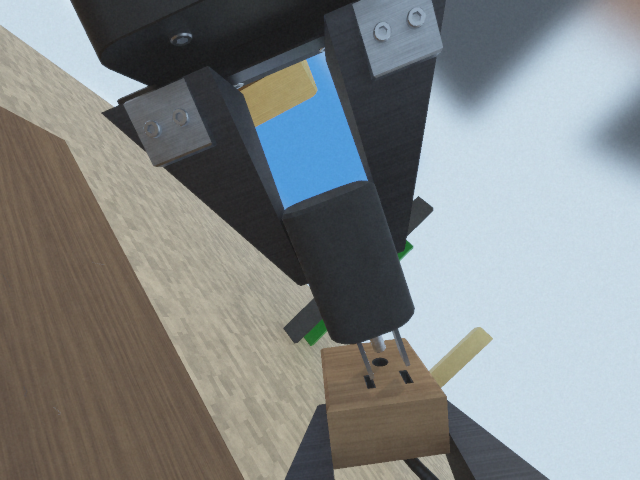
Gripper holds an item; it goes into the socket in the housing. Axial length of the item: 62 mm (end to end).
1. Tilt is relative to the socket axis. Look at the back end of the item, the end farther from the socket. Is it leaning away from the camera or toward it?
Toward it
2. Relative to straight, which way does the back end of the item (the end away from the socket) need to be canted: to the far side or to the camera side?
Far side
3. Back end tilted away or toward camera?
toward
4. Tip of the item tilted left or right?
Right
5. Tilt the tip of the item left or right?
Left
